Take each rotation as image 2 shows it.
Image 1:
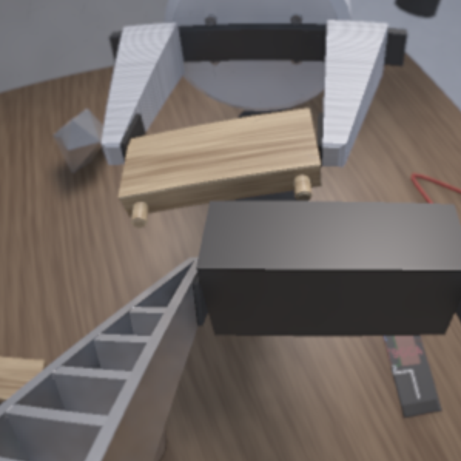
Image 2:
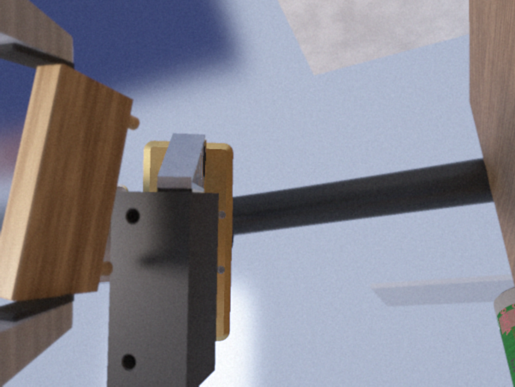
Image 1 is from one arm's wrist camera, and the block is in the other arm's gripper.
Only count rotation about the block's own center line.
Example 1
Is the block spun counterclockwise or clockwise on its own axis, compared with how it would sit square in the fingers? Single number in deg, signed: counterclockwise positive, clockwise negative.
-4.7
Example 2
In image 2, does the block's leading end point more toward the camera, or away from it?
away
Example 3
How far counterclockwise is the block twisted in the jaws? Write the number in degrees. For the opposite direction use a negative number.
-4.7
